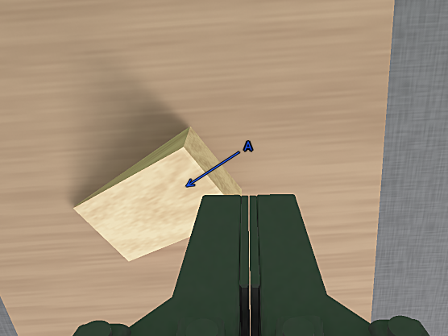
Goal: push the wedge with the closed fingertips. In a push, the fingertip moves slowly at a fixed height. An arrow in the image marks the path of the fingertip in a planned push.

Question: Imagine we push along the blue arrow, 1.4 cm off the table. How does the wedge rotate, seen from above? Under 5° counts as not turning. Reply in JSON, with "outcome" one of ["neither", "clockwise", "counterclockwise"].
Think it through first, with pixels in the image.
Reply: The push goes from [238, 152] to [187, 185].
In the image, it goes mostly left.
The center of mass is at [170, 195].
The push's line passes through the center of mass.
Pushing left, through the center of mass, slides it with almost no turn.
Answer: {"outcome": "neither"}
